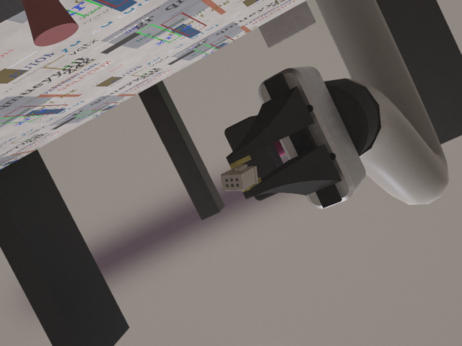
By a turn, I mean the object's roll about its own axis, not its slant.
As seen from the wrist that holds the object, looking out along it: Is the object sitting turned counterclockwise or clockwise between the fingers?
counterclockwise
